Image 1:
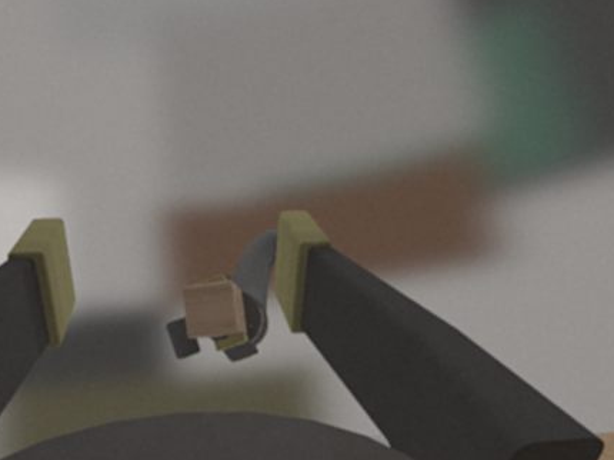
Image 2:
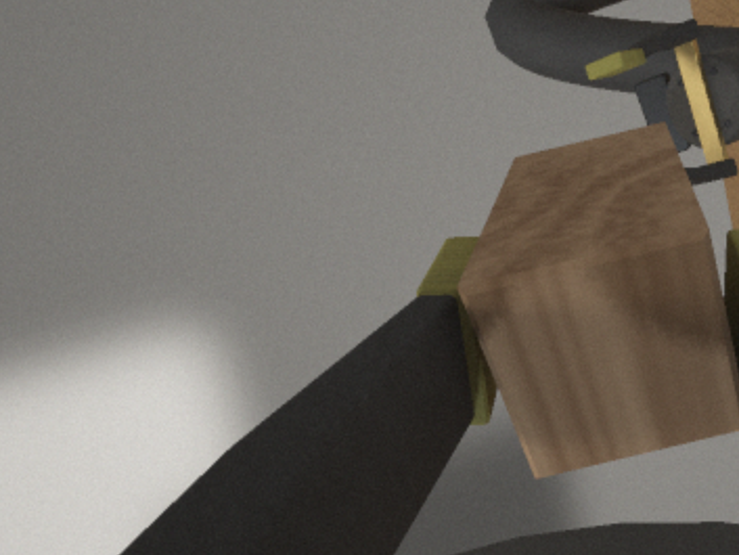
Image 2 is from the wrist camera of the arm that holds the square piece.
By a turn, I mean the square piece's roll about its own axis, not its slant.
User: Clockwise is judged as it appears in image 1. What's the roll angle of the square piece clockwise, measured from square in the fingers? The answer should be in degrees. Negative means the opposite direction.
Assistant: +12.5
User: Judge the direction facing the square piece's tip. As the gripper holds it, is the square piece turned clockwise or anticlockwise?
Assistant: clockwise
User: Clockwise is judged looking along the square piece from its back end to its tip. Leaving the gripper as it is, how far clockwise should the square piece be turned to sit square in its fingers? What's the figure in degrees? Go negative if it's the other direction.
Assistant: +12.5
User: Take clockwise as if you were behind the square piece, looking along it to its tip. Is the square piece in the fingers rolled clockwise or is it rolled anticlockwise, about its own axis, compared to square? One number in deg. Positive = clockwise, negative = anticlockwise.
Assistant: -12.5
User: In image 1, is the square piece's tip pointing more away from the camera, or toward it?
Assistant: toward
